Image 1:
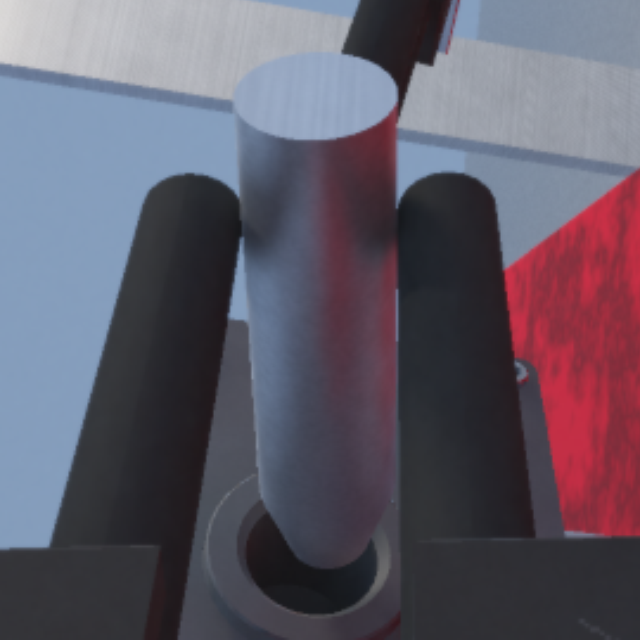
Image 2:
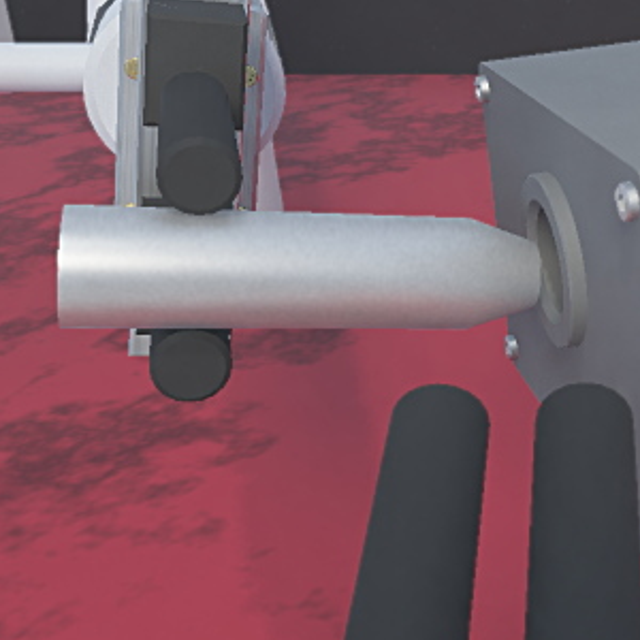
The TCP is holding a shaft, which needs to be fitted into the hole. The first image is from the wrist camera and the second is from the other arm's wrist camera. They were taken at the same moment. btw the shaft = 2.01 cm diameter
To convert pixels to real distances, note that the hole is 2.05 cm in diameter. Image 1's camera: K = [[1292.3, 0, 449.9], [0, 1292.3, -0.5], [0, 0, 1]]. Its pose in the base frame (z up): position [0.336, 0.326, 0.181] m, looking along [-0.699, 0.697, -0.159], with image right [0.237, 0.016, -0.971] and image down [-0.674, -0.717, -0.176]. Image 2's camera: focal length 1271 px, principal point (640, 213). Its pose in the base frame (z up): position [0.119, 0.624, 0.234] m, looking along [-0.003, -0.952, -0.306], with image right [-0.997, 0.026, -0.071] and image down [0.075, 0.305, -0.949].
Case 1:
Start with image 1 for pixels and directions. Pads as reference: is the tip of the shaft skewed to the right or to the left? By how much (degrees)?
0 degrees
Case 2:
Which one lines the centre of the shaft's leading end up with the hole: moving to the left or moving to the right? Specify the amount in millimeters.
Left, 1.7 mm
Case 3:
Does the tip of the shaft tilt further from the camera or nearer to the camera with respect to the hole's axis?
Further
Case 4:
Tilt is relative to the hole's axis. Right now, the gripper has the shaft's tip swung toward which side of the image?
Right
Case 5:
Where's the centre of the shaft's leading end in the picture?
(329, 534)
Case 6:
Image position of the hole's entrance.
(314, 548)
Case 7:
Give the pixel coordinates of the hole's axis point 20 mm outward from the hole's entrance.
(339, 454)
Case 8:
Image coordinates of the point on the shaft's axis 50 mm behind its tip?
(321, 277)
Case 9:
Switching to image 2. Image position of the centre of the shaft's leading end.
(531, 274)
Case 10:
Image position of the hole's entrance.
(544, 261)
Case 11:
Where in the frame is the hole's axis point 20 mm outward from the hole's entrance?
(437, 281)
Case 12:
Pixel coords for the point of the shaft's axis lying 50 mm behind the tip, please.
(248, 269)
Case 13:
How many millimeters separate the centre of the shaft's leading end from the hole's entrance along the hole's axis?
2.7 mm
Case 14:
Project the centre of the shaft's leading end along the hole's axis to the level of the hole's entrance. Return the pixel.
(545, 272)
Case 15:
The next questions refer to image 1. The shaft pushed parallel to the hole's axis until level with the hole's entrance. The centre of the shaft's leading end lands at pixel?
(326, 546)
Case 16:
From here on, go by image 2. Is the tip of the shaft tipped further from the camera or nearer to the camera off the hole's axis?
Further
